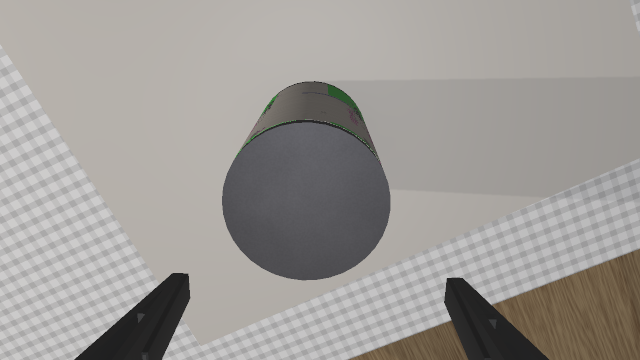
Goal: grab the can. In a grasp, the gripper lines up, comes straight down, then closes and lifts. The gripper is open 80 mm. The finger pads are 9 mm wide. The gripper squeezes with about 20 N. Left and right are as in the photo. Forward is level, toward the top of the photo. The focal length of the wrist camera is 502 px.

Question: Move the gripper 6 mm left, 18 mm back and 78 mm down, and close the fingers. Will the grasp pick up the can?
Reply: No.
